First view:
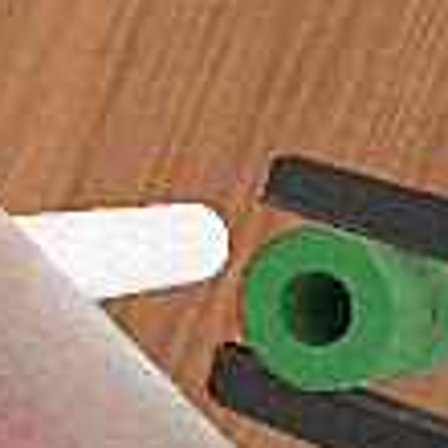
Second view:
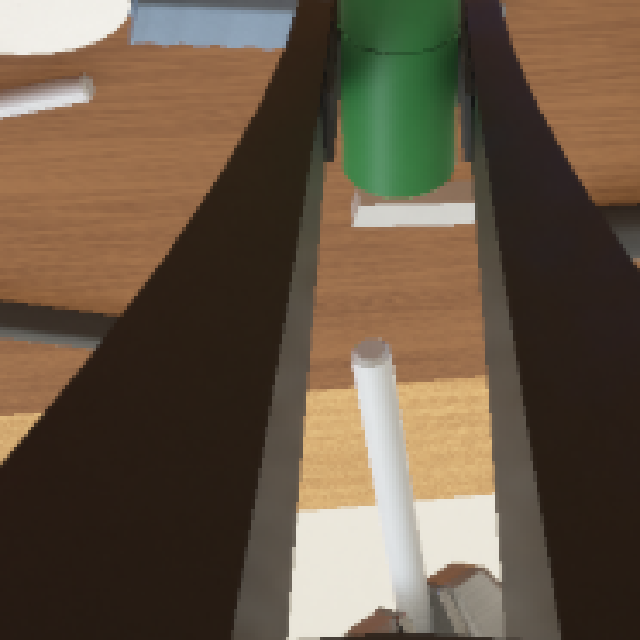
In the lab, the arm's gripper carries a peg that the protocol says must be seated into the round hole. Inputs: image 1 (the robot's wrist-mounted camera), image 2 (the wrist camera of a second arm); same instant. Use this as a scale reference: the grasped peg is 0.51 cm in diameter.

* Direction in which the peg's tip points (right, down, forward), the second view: [-0.09, -0.84, -0.54]

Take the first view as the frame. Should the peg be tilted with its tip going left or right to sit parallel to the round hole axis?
Left

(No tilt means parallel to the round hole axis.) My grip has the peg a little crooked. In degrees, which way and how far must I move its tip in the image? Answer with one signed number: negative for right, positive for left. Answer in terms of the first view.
5.8°
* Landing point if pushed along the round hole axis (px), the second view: [368, 152]
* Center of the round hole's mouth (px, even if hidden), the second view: [398, 166]
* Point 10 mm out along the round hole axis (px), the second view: [398, 235]
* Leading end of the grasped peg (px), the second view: [370, 349]

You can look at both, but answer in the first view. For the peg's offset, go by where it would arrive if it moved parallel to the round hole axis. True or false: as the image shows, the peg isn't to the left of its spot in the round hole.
False
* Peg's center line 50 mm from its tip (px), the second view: [411, 595]
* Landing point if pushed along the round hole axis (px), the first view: [296, 256]

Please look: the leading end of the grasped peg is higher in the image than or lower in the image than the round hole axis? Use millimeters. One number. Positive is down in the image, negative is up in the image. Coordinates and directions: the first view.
-4.2

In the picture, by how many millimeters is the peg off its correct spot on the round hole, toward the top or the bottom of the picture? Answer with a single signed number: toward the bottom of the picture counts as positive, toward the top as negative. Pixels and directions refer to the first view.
-4.2 mm
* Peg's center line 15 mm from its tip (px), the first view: [102, 253]
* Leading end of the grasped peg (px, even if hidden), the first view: [195, 241]
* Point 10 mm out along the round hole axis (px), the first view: [287, 307]
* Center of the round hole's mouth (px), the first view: [315, 308]

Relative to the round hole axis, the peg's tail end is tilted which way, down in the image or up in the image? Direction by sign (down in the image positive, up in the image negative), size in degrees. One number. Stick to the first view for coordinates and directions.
4.7

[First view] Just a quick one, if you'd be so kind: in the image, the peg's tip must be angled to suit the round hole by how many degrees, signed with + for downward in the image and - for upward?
+4.7°

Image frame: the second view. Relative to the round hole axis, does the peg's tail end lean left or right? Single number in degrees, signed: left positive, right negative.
-6.4

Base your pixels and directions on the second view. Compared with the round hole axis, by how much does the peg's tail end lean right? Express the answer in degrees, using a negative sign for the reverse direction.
6.4
